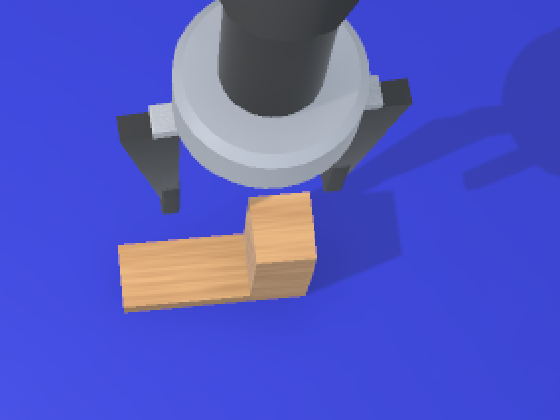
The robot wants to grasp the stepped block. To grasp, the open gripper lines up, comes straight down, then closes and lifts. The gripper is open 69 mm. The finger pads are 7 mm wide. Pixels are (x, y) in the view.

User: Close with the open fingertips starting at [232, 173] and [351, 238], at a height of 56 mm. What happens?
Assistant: It slips out as the fingers close.
